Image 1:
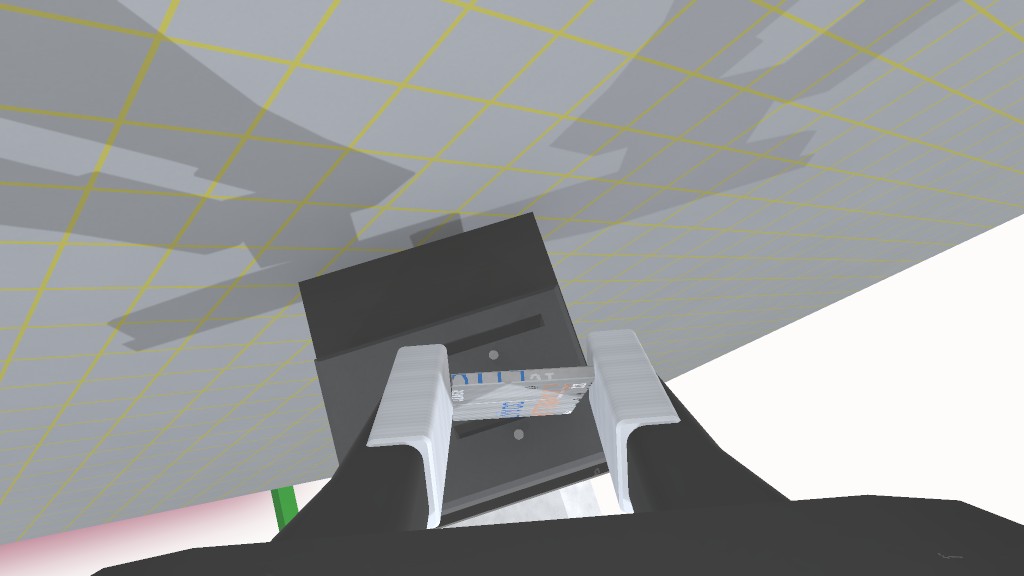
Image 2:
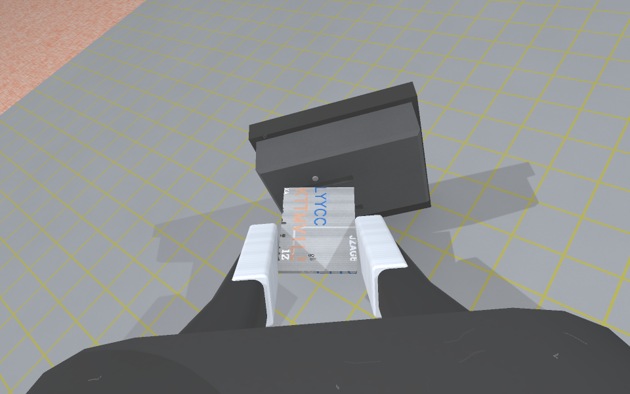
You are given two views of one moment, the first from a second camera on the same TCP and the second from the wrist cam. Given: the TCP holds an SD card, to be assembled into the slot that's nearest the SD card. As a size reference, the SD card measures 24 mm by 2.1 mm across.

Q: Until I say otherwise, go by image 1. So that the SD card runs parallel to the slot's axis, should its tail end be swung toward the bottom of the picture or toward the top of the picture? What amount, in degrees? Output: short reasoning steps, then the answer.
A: Leading end at (511, 412)
30 mm back along its center line: (523, 378)
If it were straight, that would be at (507, 383)
The difference has a component of 5.2 px toward the top of the picture
At about 5.89 px/mm, that's 5.2 / 5.89 = 0.9 mm
Its tail end leans asin(0.9 / 30) = 2° that way, so its leading end points toward the bottom of the picture
So: 2° down
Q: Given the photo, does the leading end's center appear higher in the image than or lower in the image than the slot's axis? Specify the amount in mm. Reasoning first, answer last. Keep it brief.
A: Leading end at (511, 412), slot at (512, 414)
Gap along the axis ≈ 1.2 mm
Pushed straight in, it lands at (511, 413)
Its miss has a component of 1.3 px toward the top of the picture
Scale that way ≈ 4.86 px/mm
Offset = 1.3 / 4.86 = 0.3 mm
So: 0.3 mm higher
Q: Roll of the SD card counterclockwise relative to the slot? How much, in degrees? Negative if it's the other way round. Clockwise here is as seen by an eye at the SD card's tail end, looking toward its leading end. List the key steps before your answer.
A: Across its leading end, its midline runs from (453, 416) to (569, 408)
Matched to the slot, that would run from (455, 429) to (567, 395)
So it's rolled about 13° clockwise
So: -13
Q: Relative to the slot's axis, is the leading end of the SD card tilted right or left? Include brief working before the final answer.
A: Leading end at (511, 412)
30 mm back along its center line: (523, 378)
If it were straight, that would be at (507, 383)
The difference has a component of 15.7 px right
At about 5.97 px/mm, that's 15.7 / 5.97 = 2.6 mm
Its tail end leans asin(2.6 / 30) = 5° that way, so its leading end points left
So: Left
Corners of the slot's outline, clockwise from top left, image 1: (452, 426), (567, 389), (571, 402), (456, 439)
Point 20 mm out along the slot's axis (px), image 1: (509, 397)
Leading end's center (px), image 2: (319, 188)
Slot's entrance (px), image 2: (318, 185)
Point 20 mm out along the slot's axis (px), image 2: (322, 233)
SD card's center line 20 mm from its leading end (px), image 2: (317, 238)
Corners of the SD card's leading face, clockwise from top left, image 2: (284, 187), (353, 186), (353, 190), (285, 191)
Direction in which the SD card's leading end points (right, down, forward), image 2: [0.03, -0.79, 0.61]
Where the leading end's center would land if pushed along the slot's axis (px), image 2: (318, 186)
